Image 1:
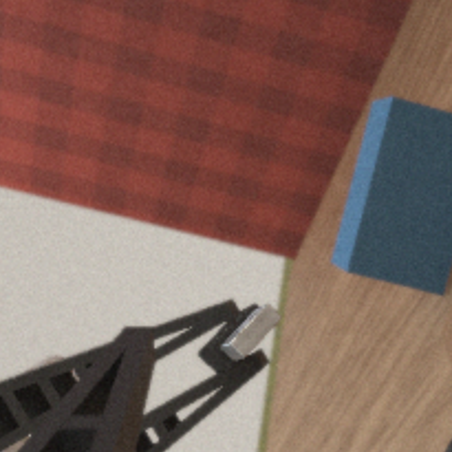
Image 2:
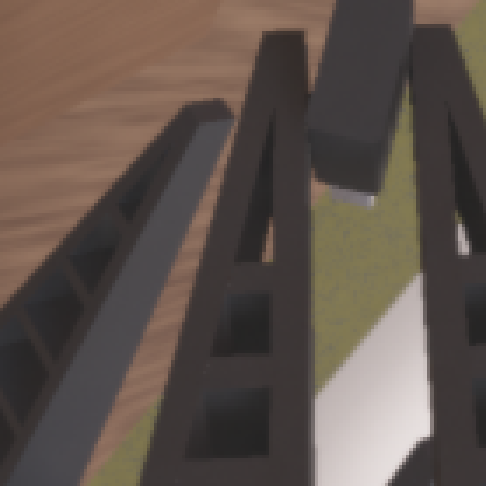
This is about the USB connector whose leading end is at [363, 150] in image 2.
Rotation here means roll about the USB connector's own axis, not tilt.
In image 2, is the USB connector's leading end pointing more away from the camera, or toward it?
away
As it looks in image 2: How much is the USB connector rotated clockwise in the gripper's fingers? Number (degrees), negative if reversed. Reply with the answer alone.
16
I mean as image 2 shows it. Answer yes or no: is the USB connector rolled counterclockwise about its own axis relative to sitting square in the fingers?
no
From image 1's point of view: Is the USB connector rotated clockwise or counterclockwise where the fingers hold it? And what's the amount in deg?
16° counterclockwise
